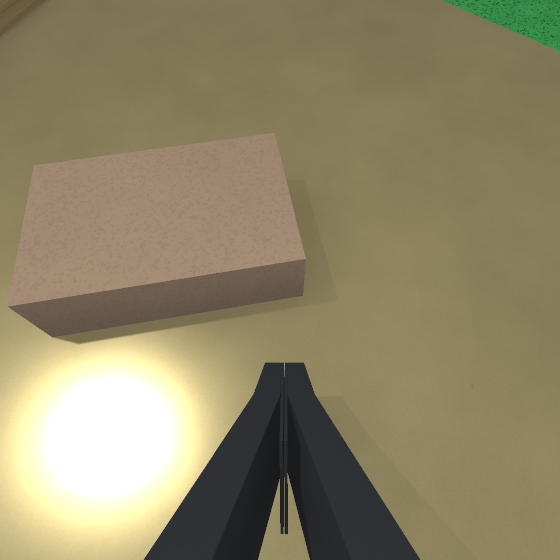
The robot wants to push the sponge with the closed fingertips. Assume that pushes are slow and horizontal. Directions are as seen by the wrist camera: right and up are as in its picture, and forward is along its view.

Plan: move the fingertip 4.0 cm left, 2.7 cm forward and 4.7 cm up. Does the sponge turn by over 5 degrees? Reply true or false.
false

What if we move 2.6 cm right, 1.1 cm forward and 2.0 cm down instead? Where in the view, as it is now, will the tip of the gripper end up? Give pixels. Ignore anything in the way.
(360, 444)

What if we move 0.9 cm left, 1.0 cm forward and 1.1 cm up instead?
(256, 358)

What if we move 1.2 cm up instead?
(284, 359)

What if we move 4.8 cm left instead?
(133, 397)
